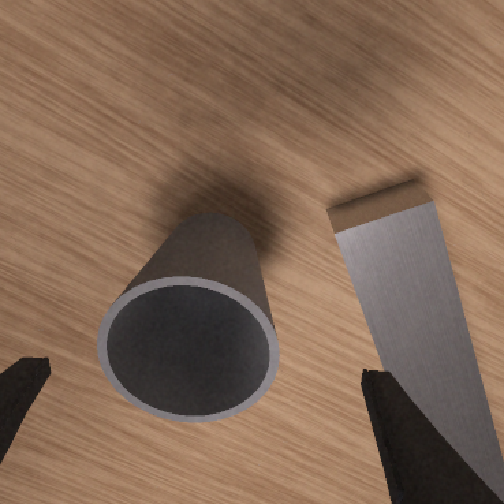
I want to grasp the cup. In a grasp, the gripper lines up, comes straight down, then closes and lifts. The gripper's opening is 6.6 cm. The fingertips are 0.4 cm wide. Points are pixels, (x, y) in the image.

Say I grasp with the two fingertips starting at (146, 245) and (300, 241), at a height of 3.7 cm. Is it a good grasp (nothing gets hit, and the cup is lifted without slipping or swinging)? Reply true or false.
false
